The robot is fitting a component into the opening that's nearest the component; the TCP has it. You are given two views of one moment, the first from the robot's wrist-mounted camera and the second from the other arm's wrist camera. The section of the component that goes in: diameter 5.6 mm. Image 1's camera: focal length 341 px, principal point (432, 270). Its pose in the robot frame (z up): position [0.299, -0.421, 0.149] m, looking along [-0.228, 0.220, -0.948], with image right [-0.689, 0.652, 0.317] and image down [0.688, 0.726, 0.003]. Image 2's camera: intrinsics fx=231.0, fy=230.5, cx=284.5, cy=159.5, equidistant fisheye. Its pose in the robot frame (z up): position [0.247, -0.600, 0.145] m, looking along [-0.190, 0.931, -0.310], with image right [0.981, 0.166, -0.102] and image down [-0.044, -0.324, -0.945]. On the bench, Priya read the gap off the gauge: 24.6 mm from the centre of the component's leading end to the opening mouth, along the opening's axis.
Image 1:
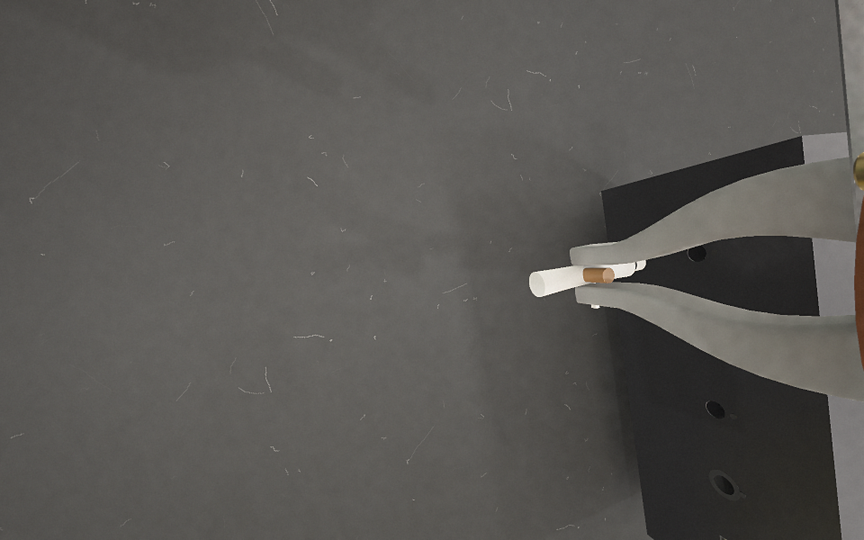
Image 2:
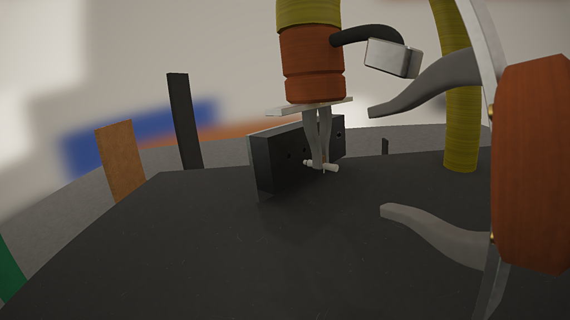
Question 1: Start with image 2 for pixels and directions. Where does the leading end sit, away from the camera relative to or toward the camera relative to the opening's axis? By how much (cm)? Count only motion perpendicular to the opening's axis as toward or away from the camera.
Away, 0.05 cm
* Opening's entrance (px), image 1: (696, 253)
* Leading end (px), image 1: (639, 261)
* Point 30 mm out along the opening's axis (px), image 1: (635, 266)
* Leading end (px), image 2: (304, 162)
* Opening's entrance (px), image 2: (289, 156)
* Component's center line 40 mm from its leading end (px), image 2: (333, 167)
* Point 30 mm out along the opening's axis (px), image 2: (308, 159)
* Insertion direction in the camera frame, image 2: [-0.73, -0.14, 0.67]
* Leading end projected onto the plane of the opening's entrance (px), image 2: (288, 159)
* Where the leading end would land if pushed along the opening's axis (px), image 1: (687, 251)

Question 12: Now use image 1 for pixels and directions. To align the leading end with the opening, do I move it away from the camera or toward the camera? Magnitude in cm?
Toward, 0.30 cm

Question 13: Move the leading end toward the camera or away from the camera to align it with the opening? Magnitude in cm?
Toward, 0.30 cm
